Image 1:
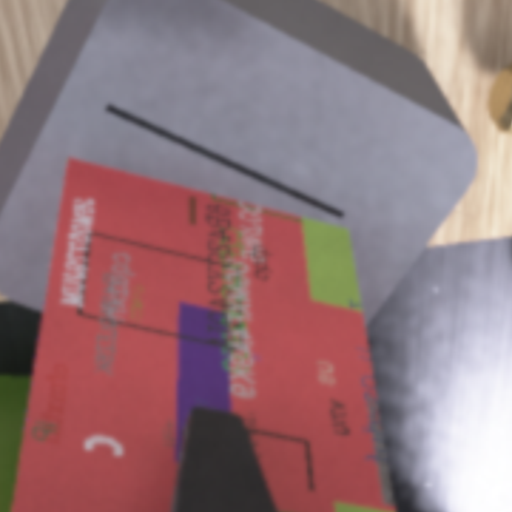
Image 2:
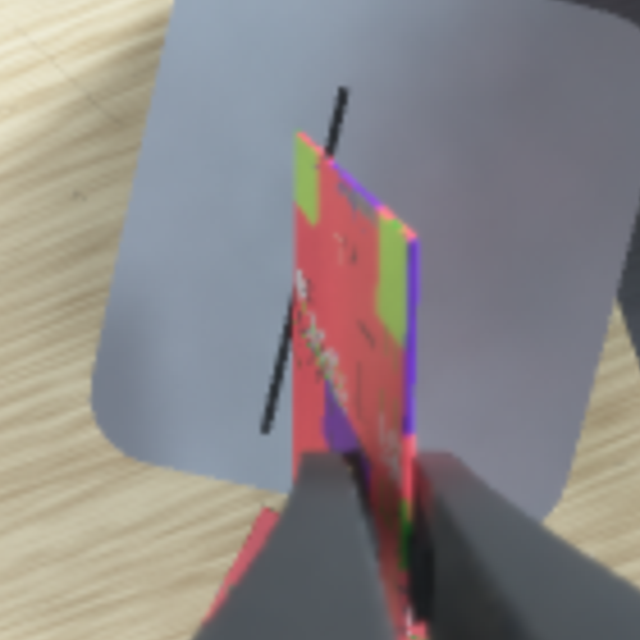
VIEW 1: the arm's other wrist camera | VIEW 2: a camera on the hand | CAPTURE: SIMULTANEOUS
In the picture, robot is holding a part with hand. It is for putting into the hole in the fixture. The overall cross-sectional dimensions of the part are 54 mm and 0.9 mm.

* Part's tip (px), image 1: (212, 195)
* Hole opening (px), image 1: (231, 164)
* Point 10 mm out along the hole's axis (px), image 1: (237, 189)
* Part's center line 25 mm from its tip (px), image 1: (213, 277)
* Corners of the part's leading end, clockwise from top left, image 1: (76, 158), (341, 226), (340, 230), (74, 162)
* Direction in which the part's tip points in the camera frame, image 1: [-0.06, -0.69, 0.72]
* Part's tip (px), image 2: (296, 321)
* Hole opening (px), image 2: (304, 262)
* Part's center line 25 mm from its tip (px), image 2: (318, 366)
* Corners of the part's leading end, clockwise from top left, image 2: (294, 141), (301, 141), (298, 492), (292, 492)
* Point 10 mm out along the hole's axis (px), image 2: (306, 270)
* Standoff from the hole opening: 17 mm
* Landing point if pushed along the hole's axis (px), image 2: (293, 304)
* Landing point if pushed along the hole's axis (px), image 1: (202, 150)

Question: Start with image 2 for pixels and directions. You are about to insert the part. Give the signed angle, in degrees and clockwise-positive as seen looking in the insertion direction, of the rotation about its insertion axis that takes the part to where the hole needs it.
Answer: +12.8°

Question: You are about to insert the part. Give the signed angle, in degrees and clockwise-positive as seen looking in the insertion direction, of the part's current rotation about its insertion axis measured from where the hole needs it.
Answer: -12.8°

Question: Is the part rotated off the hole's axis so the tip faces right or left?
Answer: Left

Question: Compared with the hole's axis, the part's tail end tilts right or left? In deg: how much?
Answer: 4.7 deg right

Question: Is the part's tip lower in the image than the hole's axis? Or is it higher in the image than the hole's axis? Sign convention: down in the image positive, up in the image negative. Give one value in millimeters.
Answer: 6

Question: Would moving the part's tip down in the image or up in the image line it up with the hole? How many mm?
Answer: 6 mm up

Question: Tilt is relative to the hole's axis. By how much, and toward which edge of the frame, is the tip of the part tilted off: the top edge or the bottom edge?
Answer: 4.9° toward the top edge

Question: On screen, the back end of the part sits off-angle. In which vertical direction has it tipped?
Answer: Down

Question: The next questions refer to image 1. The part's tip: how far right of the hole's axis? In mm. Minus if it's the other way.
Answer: -5

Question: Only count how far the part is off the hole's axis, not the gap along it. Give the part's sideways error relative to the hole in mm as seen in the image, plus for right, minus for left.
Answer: -5 mm
